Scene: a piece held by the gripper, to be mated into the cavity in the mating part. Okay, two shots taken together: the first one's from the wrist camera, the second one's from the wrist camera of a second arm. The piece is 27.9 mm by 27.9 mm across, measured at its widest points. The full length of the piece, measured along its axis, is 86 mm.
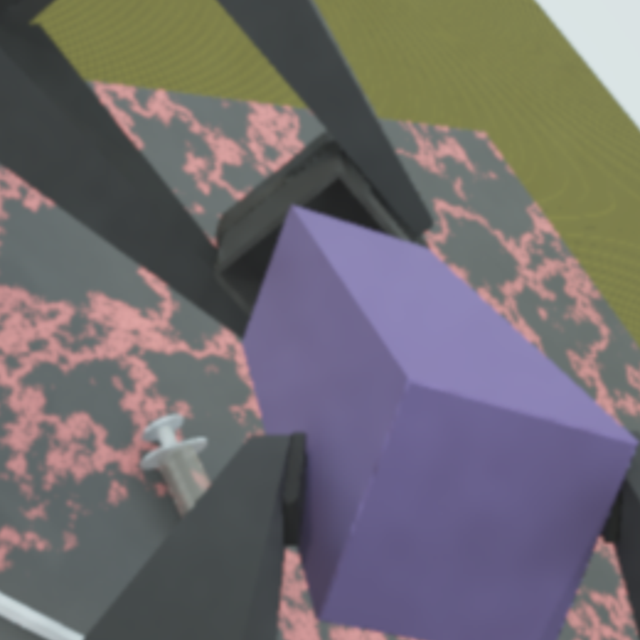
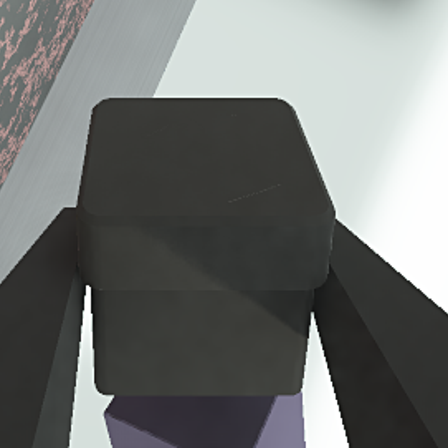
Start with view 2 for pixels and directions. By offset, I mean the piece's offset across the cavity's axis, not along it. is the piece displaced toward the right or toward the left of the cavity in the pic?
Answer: toward the right

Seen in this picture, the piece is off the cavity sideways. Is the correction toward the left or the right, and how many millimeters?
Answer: Toward the left, 2.3 mm

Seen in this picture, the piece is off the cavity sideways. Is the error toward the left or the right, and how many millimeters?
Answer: Toward the right, 2.3 mm

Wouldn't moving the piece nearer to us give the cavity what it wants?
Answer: No

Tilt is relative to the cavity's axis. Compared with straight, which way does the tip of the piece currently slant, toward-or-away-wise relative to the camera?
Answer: Toward the camera

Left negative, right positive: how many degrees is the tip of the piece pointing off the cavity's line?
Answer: -8°
